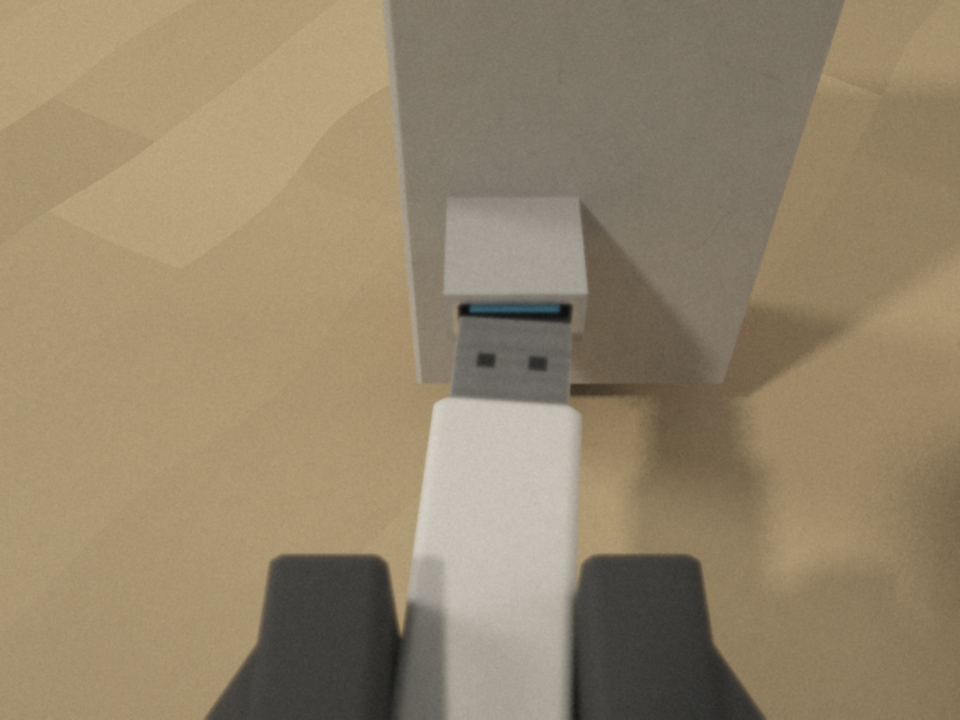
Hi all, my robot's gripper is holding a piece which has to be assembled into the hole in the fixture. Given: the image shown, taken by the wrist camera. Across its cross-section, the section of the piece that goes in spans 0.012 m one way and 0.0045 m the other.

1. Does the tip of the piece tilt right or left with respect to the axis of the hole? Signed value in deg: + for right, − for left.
5

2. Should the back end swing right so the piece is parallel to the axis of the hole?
Yes

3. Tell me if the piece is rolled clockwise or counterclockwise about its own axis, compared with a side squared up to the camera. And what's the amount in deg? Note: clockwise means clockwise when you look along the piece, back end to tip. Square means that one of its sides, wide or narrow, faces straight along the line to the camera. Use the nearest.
2° counterclockwise

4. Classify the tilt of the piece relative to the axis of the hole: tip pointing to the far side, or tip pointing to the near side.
Near side
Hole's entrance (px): (514, 318)
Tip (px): (515, 331)
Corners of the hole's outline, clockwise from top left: (457, 303), (573, 303), (570, 333), (458, 333)
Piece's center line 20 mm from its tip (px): (501, 497)
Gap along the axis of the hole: 1.9 mm
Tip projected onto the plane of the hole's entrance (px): (514, 318)
